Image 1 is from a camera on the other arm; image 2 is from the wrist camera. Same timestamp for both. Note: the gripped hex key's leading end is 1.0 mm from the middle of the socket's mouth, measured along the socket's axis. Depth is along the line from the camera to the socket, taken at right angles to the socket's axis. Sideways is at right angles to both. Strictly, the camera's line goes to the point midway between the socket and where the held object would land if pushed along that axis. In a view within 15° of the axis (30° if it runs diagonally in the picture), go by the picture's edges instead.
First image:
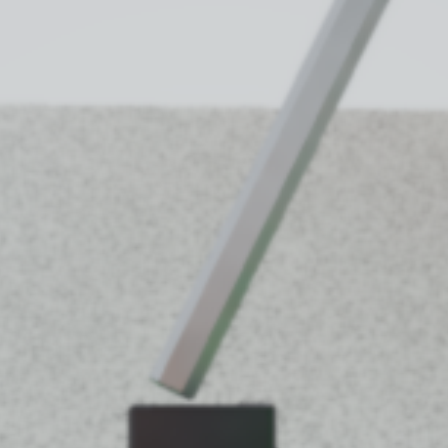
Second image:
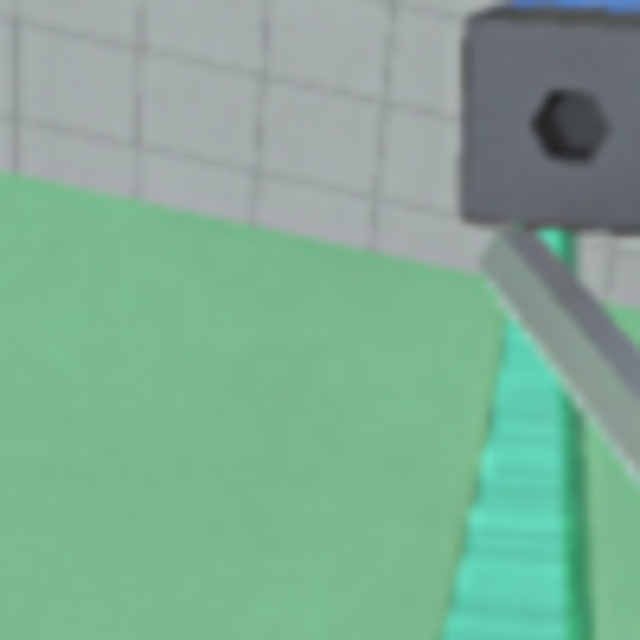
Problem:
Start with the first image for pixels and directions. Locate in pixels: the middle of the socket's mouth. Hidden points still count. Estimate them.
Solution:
(202, 408)
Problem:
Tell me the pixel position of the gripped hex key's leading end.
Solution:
(169, 390)
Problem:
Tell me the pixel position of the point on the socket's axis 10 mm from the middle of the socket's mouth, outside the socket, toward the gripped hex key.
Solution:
(201, 304)
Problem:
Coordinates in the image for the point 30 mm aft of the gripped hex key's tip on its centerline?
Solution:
(316, 92)
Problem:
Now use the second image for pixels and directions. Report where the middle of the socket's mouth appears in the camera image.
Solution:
(570, 126)
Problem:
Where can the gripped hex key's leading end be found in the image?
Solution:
(514, 261)
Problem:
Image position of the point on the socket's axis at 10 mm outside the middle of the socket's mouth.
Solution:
(525, 150)
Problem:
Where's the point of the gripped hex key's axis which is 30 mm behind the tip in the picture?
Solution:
(623, 395)
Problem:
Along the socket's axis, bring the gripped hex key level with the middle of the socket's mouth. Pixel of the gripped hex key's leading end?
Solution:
(518, 258)
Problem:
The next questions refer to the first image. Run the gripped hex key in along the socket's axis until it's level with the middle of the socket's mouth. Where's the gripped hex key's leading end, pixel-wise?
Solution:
(169, 401)
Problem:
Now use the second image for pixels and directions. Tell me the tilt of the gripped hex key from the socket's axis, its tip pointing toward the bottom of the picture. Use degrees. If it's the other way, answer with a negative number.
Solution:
-16.3
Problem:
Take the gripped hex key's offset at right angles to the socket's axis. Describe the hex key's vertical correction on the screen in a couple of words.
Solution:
Move it up
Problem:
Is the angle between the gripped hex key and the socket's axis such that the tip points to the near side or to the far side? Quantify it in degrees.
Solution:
far side, 21.1 degrees
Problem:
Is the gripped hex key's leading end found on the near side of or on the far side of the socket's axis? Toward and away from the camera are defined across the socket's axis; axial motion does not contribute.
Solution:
far side
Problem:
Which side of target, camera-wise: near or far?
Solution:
Far.
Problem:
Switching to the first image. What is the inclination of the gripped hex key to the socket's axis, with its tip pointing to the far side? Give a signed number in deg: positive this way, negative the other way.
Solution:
+3.0
